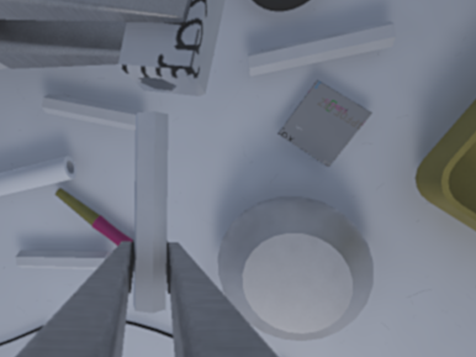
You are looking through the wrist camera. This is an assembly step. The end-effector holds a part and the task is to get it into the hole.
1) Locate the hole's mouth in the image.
(158, 84)
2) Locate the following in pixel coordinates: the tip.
(151, 115)
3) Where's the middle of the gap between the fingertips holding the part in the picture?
(150, 250)
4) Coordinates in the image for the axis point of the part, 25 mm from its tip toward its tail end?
(150, 184)
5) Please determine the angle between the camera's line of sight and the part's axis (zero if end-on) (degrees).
78
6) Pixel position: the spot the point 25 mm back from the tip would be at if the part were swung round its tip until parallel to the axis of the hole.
(137, 183)
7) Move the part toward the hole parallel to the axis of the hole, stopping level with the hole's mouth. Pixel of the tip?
(158, 84)
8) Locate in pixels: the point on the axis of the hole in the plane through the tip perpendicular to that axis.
(151, 114)
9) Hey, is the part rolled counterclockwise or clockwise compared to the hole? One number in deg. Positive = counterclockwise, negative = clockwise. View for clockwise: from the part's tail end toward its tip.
0
